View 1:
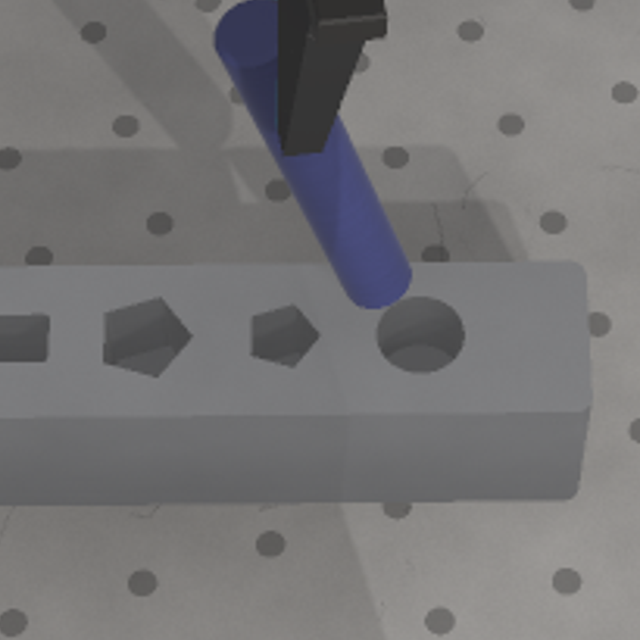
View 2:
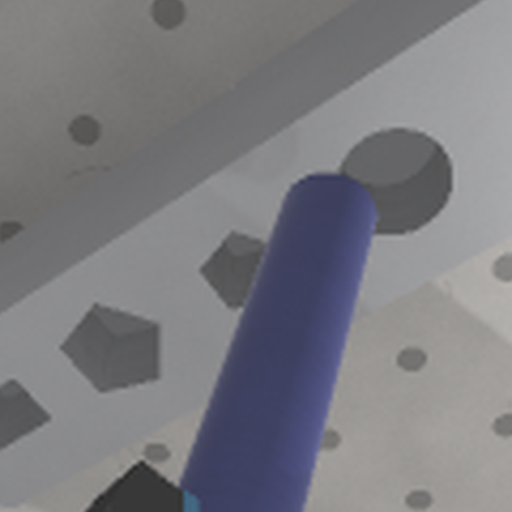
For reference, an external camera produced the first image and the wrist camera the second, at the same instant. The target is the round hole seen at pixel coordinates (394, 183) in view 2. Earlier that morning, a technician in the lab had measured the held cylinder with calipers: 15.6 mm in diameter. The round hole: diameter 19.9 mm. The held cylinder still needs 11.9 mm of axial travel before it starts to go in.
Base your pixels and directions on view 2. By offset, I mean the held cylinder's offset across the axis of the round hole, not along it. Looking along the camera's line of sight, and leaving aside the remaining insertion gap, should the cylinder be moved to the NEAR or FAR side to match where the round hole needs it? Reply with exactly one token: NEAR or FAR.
FAR
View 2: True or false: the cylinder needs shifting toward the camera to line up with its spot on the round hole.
False
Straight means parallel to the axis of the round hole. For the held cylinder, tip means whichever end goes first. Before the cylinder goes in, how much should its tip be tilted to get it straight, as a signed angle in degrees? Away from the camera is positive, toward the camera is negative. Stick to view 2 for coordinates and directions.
+6°
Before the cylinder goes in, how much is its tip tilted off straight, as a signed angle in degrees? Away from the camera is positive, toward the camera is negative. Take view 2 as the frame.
-6°
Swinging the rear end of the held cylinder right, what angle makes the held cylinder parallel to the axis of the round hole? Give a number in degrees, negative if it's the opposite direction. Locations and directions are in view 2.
13
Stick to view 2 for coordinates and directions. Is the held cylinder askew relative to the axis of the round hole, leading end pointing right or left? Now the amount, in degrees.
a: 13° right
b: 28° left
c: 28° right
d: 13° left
a
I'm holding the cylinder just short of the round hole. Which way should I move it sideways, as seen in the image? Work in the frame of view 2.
Right.
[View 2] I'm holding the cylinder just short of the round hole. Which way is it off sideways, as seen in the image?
Left.
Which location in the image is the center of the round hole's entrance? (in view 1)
[420, 334]
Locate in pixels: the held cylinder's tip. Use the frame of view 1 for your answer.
[378, 280]
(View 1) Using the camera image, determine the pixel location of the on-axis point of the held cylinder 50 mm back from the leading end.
[316, 156]
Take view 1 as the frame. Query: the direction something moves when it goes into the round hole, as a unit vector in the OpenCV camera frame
[0.00, 0.42, 0.91]
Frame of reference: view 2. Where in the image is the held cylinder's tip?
[330, 210]
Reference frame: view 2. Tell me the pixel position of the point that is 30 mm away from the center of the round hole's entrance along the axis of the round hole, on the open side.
[411, 264]
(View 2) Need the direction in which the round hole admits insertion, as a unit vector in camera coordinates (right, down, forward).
[0.09, -0.56, 0.82]
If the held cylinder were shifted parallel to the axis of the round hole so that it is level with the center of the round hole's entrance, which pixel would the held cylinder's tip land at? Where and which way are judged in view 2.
[327, 181]
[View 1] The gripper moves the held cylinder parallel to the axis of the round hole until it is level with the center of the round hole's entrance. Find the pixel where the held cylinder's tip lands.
[379, 308]
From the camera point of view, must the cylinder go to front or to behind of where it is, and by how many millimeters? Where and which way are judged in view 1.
To front, 6.8 mm
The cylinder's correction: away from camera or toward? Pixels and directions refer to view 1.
Toward the camera.
